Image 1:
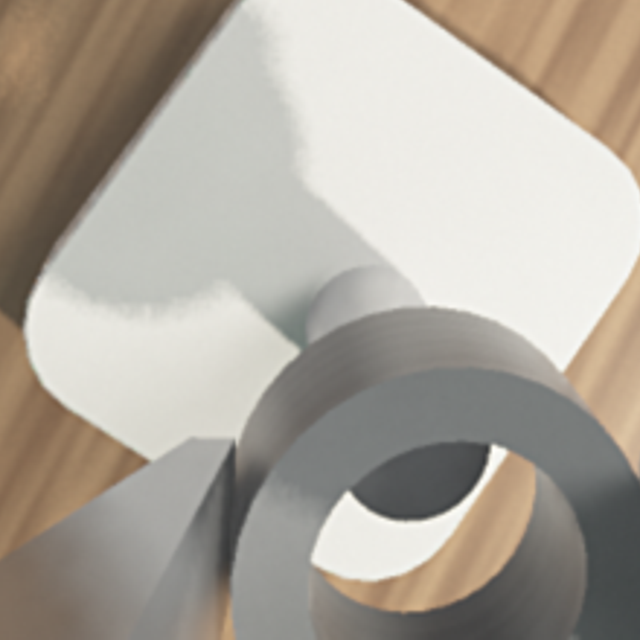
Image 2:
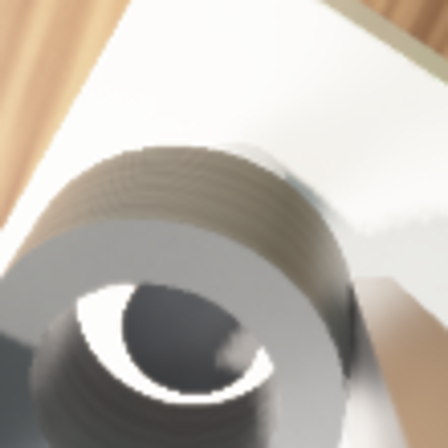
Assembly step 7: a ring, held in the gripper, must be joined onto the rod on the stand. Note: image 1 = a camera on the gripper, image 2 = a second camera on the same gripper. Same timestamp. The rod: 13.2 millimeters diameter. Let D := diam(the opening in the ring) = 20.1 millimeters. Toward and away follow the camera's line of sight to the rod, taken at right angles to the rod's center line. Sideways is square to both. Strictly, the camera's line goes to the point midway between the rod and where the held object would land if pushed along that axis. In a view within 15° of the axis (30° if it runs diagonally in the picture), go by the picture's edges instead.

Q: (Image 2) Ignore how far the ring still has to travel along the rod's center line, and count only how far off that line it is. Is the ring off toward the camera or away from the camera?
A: toward the camera
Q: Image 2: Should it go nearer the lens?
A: No
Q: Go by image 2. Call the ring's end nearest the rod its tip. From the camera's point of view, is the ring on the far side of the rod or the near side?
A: The near side
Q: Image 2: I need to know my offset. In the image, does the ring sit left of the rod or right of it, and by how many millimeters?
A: Left of it, 1 mm
